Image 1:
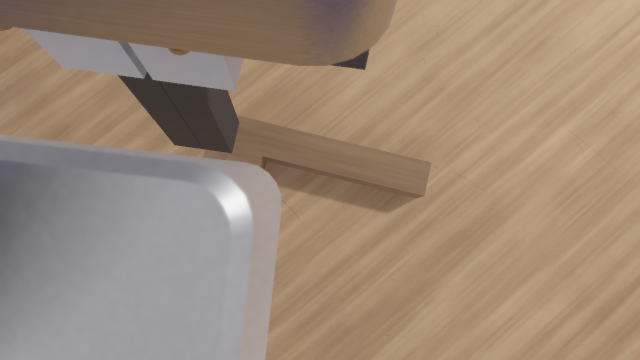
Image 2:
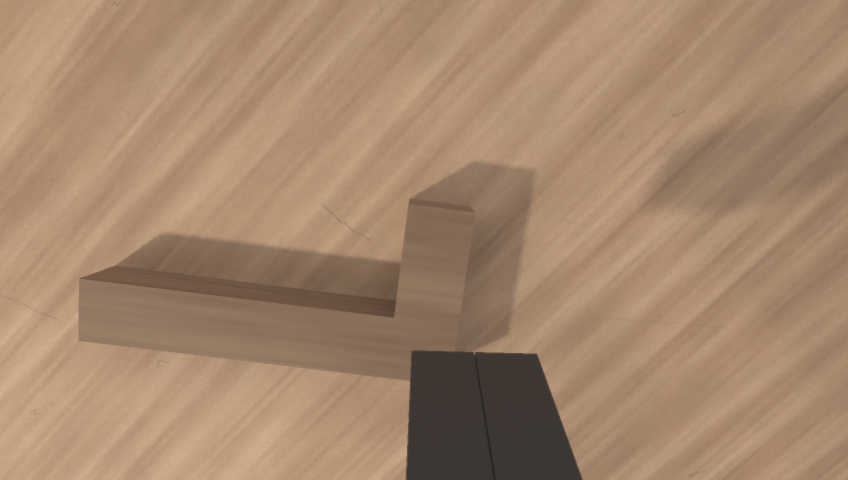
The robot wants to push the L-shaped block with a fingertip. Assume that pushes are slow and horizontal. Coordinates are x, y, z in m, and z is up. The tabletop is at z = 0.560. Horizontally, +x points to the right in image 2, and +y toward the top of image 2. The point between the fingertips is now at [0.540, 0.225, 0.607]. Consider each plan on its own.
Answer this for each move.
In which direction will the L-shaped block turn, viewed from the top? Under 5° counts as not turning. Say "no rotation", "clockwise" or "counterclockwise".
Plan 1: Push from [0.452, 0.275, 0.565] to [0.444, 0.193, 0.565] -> counterclockwise
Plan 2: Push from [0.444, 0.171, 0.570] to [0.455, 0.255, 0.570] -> clockwise
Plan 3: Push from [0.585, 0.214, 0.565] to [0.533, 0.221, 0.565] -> no rotation
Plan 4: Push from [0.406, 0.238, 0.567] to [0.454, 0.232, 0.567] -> no rotation
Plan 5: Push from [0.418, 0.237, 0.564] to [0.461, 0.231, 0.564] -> no rotation
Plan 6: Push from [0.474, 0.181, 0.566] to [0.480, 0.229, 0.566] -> clockwise
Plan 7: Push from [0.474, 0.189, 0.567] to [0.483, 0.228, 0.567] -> clockwise
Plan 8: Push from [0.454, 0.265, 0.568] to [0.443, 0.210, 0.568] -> counterclockwise
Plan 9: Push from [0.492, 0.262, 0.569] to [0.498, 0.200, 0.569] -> counterclockwise
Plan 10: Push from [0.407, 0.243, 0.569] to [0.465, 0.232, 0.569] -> no rotation
